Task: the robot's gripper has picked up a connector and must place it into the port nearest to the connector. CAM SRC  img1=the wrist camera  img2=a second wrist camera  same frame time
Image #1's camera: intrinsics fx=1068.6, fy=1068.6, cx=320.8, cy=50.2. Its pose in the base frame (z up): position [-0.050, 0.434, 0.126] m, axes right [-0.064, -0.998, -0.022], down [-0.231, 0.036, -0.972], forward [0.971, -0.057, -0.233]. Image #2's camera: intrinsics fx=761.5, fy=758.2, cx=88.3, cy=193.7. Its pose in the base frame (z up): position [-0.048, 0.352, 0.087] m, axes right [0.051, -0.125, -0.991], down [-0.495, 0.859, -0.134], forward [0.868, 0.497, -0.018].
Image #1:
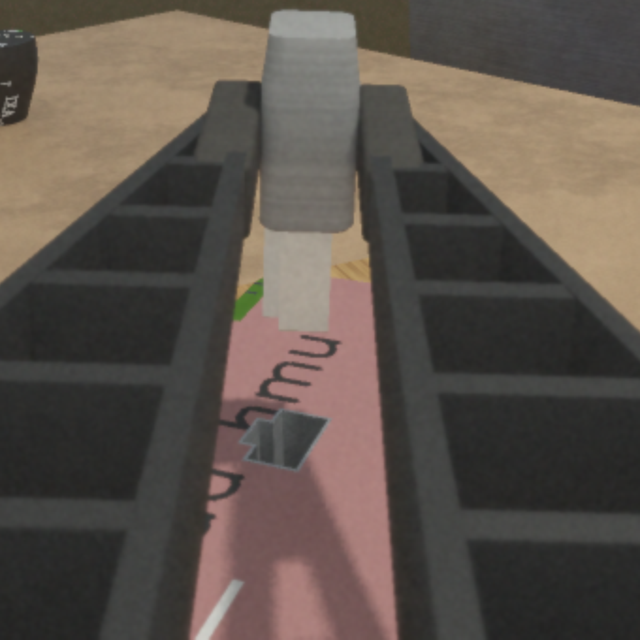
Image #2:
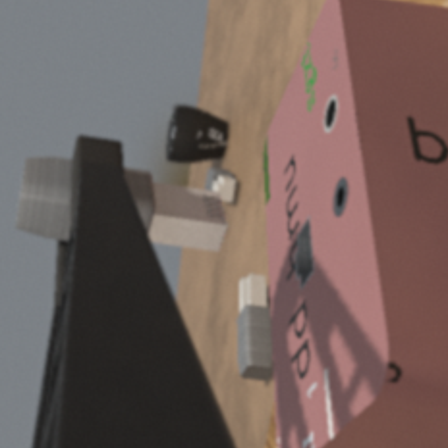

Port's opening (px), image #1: (288, 438)
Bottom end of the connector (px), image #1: (303, 309)
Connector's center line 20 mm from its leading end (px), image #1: (308, 174)
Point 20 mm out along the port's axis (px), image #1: (284, 305)
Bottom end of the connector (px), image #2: (219, 221)
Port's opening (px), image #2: (305, 252)
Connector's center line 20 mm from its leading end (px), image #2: (122, 207)
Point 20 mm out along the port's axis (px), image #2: (206, 239)
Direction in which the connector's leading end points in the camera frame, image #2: [0.98, 0.15, 0.10]
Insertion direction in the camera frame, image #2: [0.99, 0.13, 0.02]
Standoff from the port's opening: 17.6 mm
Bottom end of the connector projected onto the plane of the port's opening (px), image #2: (305, 233)
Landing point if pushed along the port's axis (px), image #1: (307, 424)
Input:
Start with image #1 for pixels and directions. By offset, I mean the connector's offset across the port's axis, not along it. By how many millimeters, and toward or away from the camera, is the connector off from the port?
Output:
3.3 mm away from the camera.
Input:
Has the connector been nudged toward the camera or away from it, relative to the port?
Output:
Away from it
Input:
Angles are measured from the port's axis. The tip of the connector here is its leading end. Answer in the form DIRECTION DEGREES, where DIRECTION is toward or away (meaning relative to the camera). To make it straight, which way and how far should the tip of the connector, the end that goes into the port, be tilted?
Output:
toward 3.5
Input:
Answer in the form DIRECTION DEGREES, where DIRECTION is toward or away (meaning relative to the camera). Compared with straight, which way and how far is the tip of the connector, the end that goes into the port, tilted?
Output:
away 3.5
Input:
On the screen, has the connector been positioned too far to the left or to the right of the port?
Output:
It has been positioned too far to the right.
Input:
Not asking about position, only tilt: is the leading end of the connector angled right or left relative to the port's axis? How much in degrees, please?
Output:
3.0° left
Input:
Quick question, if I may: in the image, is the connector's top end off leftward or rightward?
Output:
It is off 3.0° rightward.
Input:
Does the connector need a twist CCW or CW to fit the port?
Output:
It needs a 20.8° twist CW.
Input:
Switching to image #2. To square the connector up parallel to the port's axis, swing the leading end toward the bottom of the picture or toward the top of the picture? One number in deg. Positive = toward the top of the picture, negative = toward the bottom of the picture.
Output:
0.6
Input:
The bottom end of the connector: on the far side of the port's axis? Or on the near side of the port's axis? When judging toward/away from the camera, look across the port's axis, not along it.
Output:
Far side
